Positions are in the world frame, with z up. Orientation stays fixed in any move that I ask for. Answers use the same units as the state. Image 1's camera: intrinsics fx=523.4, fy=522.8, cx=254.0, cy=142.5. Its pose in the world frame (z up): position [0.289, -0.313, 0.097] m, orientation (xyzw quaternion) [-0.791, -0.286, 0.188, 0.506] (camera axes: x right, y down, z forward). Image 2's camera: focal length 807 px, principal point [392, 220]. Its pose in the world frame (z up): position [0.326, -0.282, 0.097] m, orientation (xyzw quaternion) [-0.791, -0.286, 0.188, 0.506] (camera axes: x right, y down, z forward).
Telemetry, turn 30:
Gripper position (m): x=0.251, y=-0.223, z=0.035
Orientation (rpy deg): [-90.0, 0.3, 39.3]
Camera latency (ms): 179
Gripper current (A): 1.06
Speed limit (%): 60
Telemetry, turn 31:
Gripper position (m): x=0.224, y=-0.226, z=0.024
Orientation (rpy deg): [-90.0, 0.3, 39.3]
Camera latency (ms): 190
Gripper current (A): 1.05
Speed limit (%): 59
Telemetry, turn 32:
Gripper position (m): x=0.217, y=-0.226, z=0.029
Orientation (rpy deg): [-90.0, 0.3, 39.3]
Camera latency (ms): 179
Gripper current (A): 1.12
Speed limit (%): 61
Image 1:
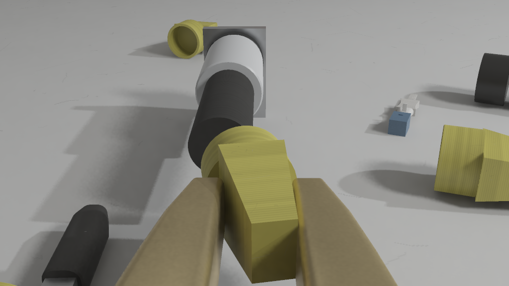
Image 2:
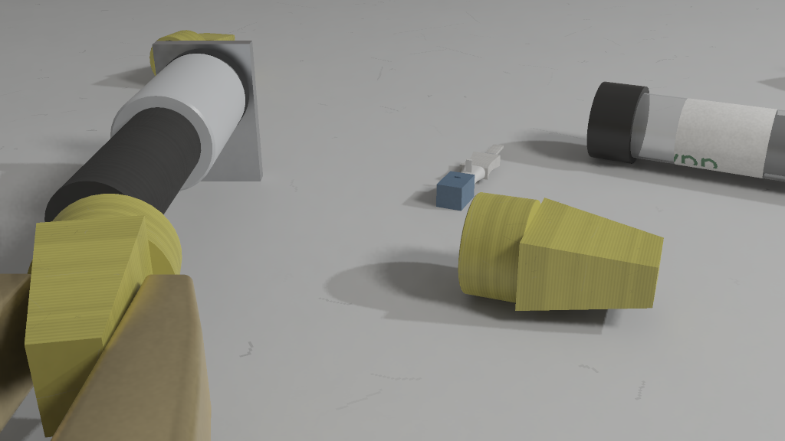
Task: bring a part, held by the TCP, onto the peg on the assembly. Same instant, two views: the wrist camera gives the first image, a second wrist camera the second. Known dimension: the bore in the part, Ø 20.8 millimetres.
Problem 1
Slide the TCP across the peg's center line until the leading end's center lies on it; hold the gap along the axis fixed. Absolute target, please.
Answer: x=0.211, y=-0.231, z=0.029
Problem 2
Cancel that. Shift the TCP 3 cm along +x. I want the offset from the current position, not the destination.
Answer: x=0.030, y=0.000, z=0.000
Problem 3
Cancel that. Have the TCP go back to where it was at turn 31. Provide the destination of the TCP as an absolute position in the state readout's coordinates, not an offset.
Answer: x=0.224, y=-0.226, z=0.024
